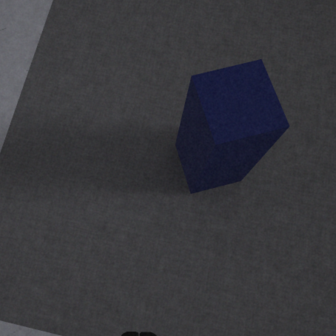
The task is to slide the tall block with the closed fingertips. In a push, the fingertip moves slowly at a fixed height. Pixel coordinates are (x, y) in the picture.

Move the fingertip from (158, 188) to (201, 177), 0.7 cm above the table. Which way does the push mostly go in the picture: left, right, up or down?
right

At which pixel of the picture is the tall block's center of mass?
(220, 137)

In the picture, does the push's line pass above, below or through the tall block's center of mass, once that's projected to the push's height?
Below it

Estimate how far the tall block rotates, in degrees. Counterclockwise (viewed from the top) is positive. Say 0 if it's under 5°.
22
